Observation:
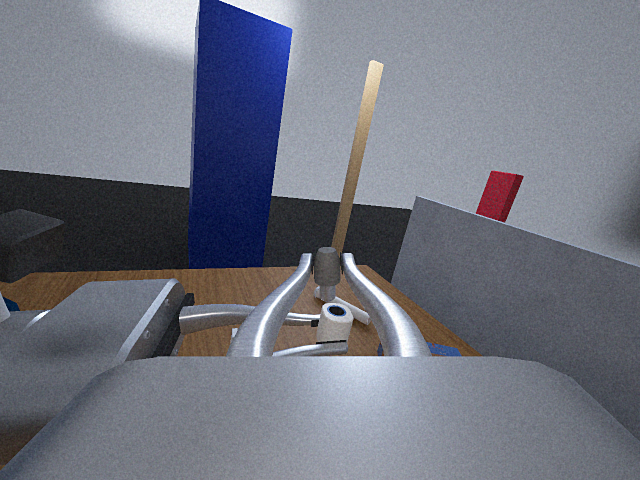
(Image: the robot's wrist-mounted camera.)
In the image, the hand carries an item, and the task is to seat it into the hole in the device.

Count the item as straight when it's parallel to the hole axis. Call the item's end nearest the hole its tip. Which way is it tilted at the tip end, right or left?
right
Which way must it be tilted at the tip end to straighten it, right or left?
left
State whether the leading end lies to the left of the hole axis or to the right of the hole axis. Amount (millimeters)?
8 mm left
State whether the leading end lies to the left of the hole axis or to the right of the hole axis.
Left
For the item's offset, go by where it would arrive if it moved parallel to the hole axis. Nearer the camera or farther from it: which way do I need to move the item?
Farther from it.
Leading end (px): [327, 298]
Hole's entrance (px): [336, 310]
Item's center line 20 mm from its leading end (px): [327, 272]
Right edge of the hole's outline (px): [344, 312]
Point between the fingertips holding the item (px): [327, 256]
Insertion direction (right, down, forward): [-0.18, 0.93, 0.32]
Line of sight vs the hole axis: 58°
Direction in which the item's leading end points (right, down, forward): [0.02, 0.95, 0.32]
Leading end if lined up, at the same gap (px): [339, 296]
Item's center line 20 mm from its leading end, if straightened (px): [333, 272]
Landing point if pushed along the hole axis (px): [324, 313]
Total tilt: 11°
